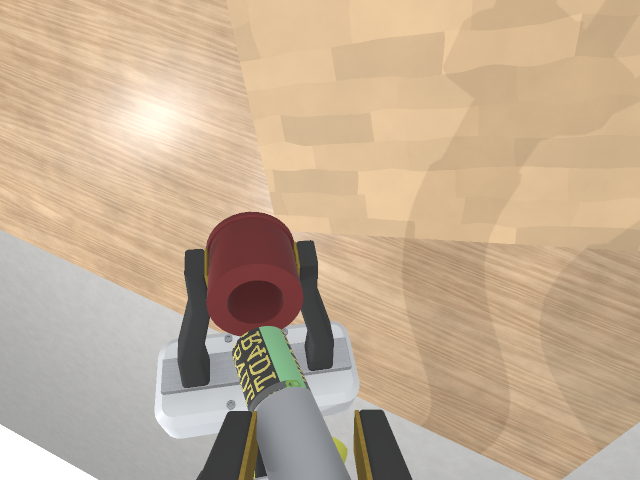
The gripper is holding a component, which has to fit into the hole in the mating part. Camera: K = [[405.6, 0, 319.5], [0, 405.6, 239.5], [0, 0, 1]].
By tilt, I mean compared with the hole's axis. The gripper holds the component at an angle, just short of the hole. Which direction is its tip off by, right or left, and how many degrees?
Left, 11 degrees
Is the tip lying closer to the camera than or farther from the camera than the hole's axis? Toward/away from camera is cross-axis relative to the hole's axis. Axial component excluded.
Farther
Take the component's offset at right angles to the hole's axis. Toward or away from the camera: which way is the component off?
Away from the camera
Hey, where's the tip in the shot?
(259, 346)
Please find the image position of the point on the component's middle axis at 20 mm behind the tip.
(278, 396)
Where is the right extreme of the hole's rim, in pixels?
(284, 299)
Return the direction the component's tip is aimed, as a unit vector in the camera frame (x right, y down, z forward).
[-0.38, -0.51, 0.77]
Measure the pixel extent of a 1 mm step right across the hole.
3.0
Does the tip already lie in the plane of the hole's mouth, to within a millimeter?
No
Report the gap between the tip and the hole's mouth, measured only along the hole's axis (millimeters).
12.3
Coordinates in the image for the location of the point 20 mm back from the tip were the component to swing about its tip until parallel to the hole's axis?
(264, 398)
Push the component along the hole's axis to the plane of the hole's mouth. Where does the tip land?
(257, 320)
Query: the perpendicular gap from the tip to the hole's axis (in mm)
8.2
